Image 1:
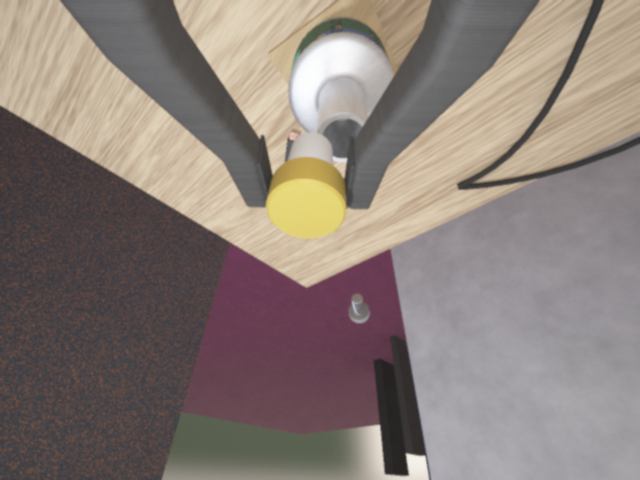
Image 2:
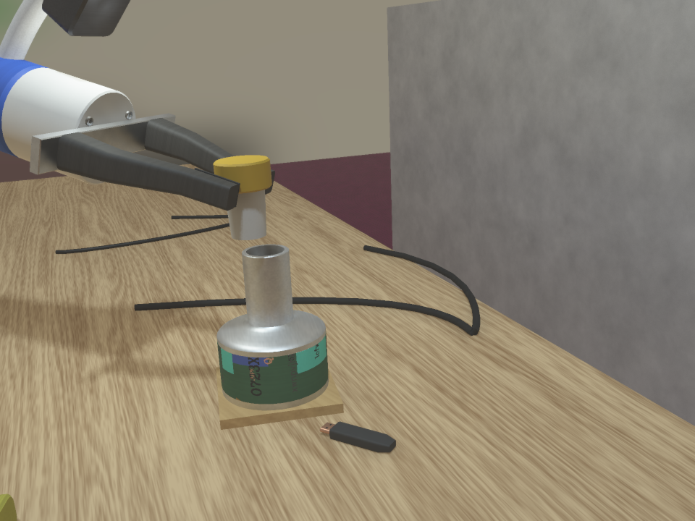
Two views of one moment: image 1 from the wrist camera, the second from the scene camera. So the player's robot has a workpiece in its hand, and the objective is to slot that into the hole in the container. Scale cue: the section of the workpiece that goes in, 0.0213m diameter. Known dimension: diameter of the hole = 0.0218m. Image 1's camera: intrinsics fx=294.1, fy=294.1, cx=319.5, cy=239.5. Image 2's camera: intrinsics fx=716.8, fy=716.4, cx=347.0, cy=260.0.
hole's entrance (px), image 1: (343, 139)
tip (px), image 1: (311, 151)
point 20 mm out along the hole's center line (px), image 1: (345, 163)
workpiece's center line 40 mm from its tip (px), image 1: (306, 210)
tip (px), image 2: (249, 235)
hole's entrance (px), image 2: (265, 250)
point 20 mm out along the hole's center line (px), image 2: (262, 216)
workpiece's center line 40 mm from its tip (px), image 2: (241, 162)
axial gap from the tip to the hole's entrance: 12.9 mm
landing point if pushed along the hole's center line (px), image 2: (251, 258)
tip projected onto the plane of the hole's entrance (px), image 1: (312, 136)
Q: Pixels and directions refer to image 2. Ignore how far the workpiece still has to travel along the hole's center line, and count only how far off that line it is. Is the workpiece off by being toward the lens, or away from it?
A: Toward the lens, 12.9 mm.
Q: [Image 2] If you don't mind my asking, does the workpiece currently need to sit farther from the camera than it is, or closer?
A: farther
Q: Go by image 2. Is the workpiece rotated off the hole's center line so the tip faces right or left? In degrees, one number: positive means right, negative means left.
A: 1
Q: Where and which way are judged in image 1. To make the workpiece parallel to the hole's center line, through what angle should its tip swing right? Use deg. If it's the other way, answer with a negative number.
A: -1
